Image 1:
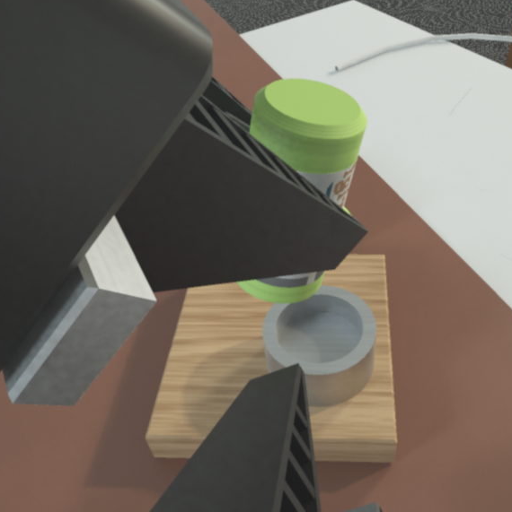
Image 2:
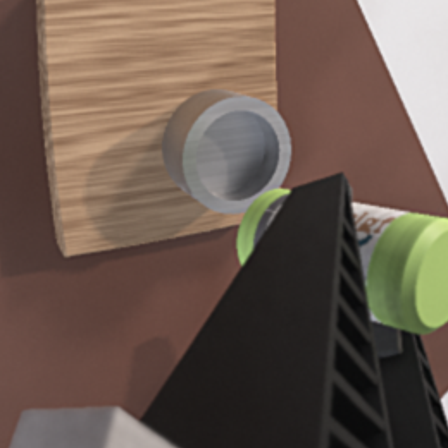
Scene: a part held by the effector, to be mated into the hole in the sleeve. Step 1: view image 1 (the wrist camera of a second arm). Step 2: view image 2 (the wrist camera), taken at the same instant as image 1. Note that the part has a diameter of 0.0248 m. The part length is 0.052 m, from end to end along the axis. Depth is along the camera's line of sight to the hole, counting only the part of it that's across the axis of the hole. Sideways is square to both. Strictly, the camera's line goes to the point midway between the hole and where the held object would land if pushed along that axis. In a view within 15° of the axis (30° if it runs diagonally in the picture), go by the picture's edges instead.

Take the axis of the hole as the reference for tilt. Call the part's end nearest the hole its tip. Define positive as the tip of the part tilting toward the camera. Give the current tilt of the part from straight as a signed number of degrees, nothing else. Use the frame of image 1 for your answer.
2
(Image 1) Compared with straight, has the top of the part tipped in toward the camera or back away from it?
It has tipped 2 degrees back away from the camera.
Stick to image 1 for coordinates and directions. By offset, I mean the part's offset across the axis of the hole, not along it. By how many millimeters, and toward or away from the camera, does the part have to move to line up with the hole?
10.2 mm away from the camera.
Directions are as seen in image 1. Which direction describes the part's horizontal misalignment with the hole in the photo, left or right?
Left
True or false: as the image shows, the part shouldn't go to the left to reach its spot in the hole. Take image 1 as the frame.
True
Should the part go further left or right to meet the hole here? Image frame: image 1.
right
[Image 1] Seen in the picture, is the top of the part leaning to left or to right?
right
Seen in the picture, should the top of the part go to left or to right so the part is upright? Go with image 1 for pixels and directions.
left
